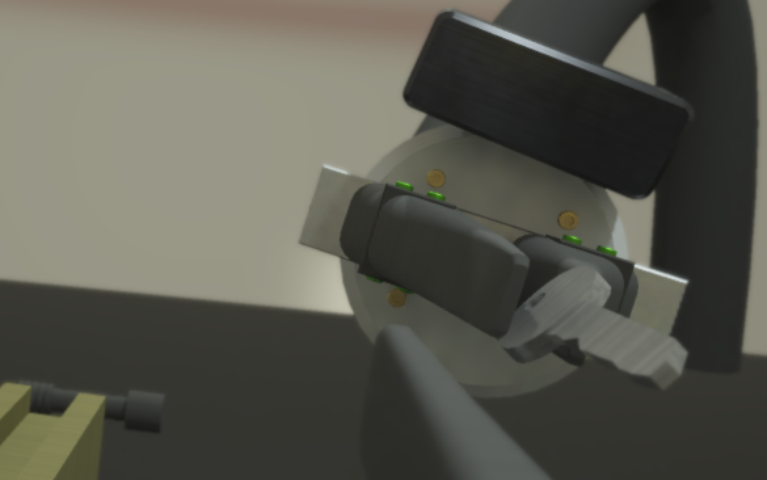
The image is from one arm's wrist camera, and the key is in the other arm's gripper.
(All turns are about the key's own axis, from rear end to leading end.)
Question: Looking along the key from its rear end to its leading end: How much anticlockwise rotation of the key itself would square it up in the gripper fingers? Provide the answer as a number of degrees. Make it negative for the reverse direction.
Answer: -29
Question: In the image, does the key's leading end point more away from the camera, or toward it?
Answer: toward
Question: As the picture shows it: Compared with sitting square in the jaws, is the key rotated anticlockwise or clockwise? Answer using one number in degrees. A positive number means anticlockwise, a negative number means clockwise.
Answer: -29
